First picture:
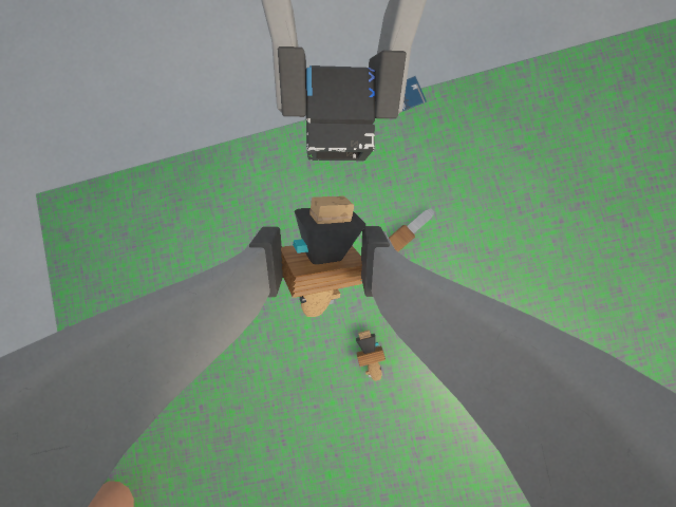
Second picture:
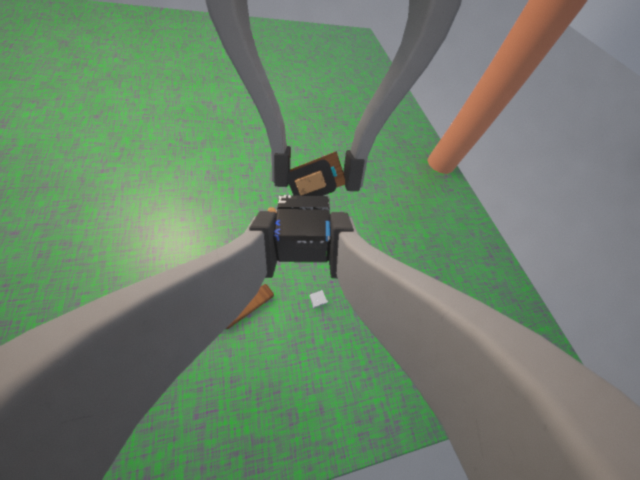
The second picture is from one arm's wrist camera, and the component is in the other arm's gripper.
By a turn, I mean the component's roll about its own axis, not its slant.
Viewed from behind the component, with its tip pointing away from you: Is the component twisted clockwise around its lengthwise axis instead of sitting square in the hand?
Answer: Yes

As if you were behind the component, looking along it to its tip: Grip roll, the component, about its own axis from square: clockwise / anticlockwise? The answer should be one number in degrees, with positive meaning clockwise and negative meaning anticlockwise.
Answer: 25

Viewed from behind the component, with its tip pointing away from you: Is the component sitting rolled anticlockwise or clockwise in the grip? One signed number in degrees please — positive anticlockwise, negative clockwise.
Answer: -25
